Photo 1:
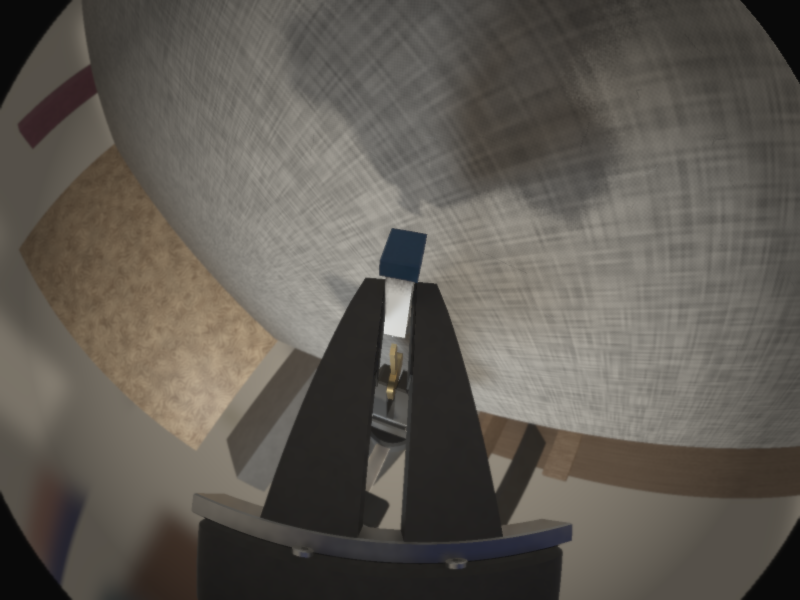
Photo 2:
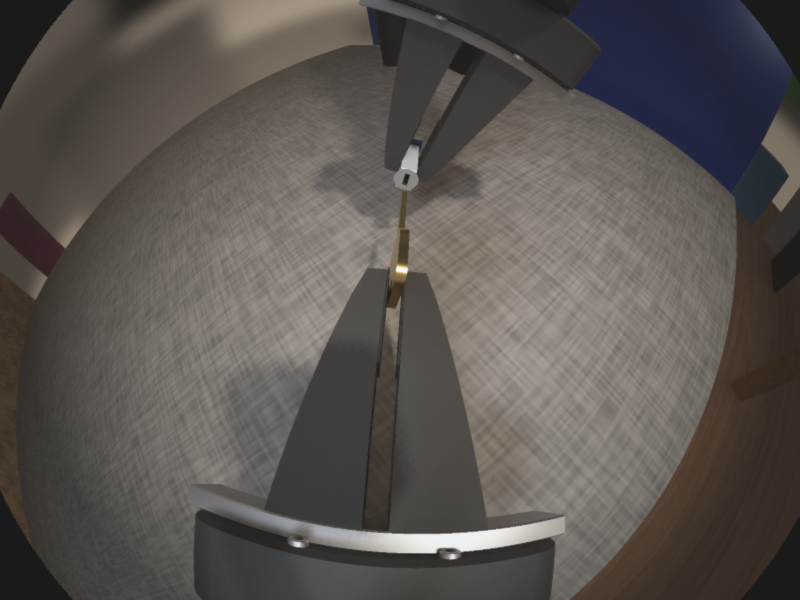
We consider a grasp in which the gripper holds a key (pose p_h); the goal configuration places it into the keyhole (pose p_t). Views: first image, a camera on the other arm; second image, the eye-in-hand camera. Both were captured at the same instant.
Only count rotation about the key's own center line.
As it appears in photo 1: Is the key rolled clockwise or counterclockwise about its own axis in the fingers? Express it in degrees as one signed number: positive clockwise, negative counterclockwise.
-7
